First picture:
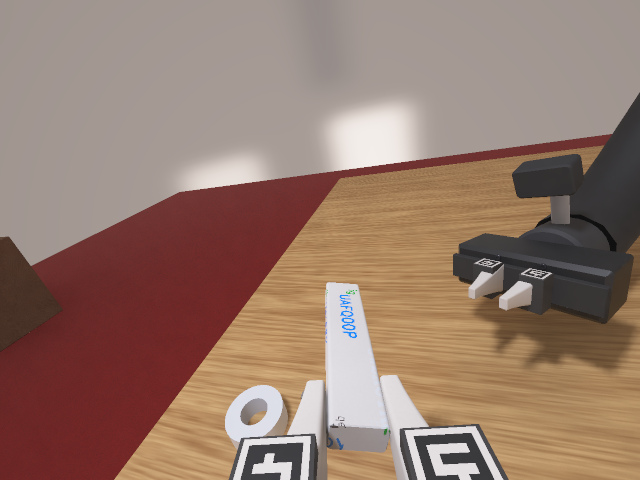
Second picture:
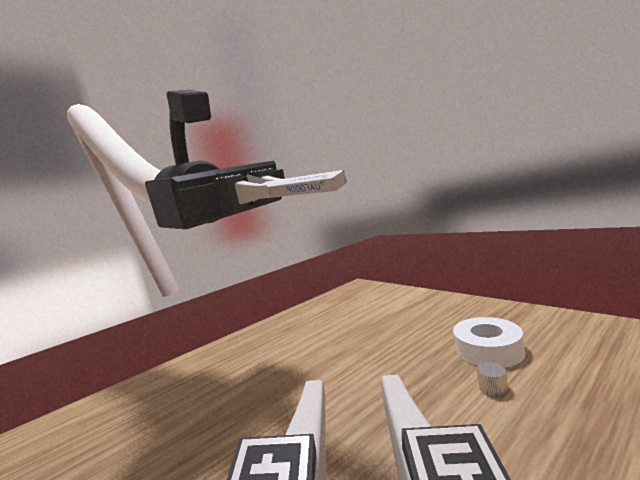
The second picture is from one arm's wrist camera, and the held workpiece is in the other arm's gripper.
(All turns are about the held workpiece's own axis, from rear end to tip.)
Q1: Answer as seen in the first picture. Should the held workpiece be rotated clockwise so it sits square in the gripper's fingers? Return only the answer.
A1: no
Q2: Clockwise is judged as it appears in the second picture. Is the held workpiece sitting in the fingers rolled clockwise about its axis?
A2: no
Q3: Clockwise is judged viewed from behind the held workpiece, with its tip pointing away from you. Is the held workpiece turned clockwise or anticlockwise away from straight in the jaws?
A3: clockwise
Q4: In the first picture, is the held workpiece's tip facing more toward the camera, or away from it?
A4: away
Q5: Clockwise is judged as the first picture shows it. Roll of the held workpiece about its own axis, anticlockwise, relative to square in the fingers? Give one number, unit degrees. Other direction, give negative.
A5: -11
